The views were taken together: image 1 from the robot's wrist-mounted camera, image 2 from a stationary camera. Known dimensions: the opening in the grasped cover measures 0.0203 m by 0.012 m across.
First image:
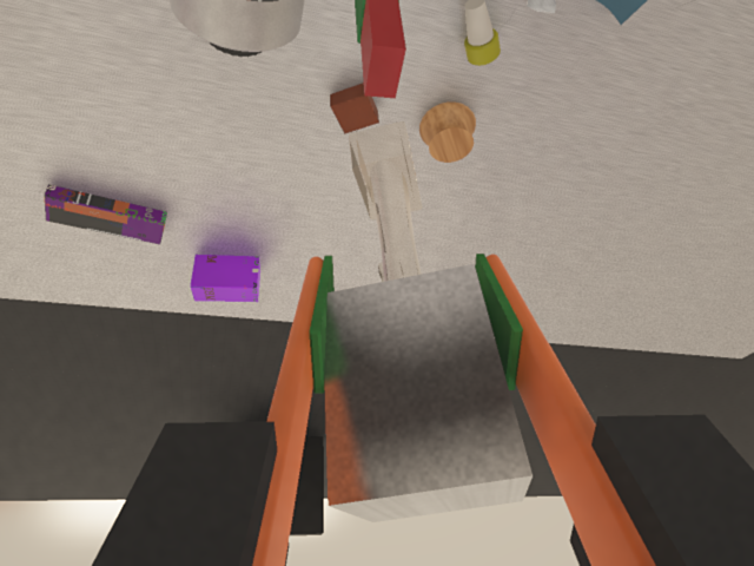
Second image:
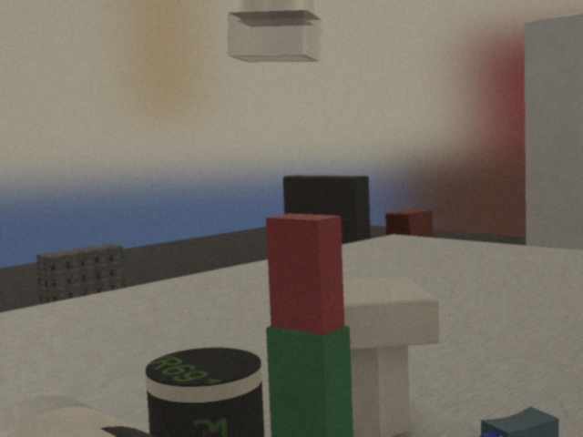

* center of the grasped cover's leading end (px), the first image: [384, 156]
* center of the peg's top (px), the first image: [384, 73]
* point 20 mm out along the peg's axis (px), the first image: [388, 110]
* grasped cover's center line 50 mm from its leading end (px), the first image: [408, 310]
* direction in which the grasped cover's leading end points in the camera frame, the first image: [-0.11, -0.86, 0.50]
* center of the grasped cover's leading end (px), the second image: [274, 58]
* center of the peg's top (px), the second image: [303, 216]
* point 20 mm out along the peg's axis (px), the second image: [300, 150]
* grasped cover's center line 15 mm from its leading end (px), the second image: [275, 6]
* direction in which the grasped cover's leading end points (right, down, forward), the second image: [-0.03, 1.00, 0.09]
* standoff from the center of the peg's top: 4.7 cm
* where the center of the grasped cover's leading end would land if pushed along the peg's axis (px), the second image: [281, 217]
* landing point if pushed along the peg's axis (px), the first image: [374, 59]
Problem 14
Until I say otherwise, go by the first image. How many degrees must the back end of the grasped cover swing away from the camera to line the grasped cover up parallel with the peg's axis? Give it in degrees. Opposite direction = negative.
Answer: -3
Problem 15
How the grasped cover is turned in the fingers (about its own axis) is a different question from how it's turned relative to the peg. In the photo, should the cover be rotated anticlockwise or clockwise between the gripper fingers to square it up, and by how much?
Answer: It should be rotated 12° clockwise between the fingers.
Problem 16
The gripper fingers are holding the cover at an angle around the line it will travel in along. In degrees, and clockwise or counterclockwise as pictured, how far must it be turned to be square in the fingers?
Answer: 12 degrees, clockwise
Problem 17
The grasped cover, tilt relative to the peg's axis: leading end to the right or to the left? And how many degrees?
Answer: left, 2°
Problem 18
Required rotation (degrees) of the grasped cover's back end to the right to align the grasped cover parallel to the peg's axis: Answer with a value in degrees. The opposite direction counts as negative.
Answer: -2
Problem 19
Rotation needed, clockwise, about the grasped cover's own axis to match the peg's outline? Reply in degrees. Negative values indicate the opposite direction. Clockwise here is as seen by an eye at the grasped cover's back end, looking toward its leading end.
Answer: 21
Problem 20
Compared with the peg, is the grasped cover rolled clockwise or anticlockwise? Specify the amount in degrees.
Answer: anticlockwise, 21°
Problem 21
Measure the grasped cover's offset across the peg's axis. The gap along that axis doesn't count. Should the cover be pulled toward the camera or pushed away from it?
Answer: pushed
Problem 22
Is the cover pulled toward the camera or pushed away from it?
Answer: pulled
